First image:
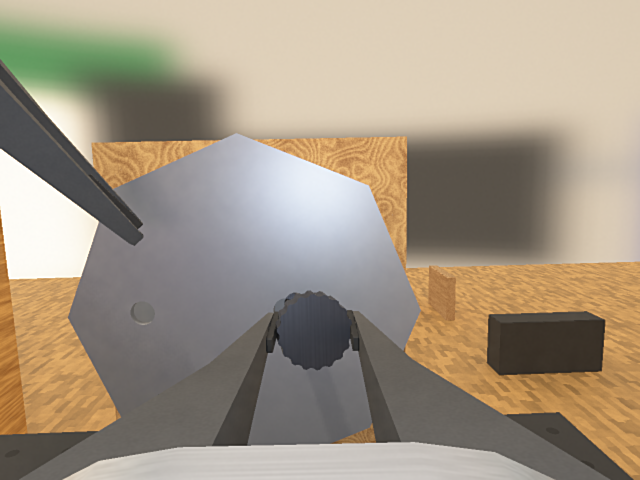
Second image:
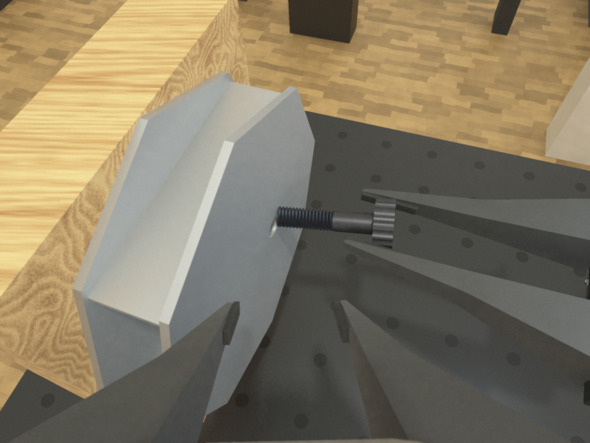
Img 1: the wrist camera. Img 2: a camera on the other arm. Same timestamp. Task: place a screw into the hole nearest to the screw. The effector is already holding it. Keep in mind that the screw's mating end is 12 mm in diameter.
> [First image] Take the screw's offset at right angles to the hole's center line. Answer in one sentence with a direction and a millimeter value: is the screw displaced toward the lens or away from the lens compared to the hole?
It is displaced 5 mm toward the lens.

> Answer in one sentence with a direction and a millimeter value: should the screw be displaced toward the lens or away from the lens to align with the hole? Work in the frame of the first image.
It should be displaced 5 mm away from the lens.

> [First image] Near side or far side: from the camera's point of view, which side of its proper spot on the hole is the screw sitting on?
Near side

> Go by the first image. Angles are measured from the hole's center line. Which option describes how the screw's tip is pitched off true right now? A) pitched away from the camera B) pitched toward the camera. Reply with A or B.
A

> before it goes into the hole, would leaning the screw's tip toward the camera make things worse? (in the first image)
no

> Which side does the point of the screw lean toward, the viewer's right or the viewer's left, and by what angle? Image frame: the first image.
The viewer's left, 8°

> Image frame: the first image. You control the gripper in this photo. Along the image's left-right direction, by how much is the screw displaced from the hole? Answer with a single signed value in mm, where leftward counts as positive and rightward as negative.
-4 mm
